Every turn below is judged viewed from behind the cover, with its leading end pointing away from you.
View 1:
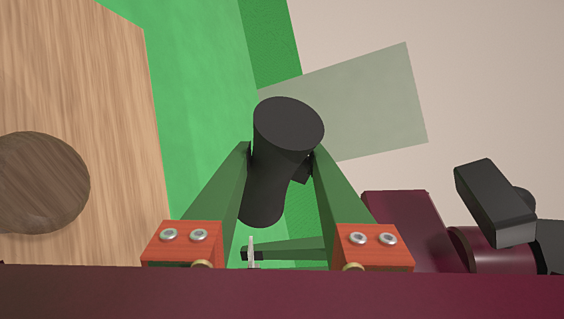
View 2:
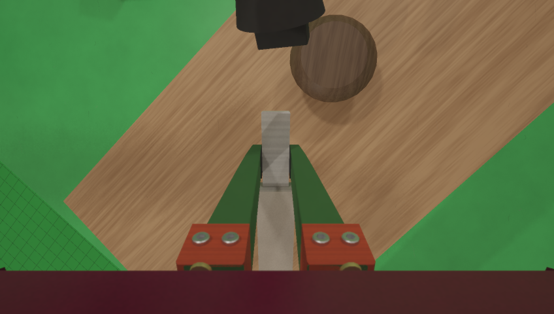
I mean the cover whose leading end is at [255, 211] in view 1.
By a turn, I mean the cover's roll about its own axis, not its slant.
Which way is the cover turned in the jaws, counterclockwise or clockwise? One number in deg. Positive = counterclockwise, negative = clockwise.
-13
